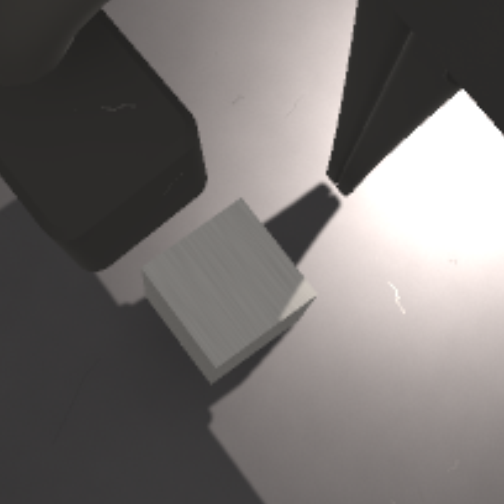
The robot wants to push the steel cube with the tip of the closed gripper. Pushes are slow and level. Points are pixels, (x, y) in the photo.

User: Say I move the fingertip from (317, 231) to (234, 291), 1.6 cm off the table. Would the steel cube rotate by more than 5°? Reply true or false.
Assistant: false
